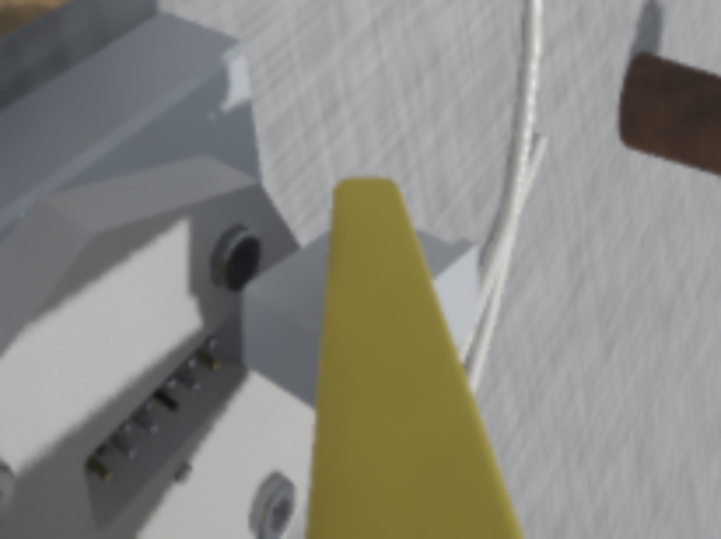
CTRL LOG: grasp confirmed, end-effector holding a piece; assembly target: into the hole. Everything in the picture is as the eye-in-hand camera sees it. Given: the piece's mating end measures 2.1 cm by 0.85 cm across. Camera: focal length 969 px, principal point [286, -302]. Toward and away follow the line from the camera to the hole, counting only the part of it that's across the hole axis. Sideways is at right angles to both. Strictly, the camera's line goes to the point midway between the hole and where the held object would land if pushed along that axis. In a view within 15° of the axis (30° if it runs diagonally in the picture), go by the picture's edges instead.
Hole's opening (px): [172, 414]
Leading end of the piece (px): [308, 279]
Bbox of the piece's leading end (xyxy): [241, 202, 366, 368]
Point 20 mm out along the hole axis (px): [325, 531]
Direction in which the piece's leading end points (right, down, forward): [-0.75, 0.00, 0.67]
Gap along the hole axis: 6 mm
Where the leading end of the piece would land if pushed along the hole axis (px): [270, 257]
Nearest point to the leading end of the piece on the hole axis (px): [211, 444]

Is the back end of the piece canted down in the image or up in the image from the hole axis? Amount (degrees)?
0.9° up

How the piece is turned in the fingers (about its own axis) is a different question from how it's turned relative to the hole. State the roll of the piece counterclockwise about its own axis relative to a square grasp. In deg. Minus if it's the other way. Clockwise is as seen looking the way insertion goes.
-12.3

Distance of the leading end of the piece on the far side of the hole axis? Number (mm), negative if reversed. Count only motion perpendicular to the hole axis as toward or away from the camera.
4

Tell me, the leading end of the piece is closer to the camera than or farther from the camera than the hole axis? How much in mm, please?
4 mm farther

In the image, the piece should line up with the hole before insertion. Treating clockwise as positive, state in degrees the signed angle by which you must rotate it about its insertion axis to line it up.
-12.3°

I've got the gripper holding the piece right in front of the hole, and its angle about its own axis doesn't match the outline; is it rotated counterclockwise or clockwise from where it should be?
It's rotated 12.3° clockwise from where it should be.

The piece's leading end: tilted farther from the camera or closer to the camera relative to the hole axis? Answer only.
Farther
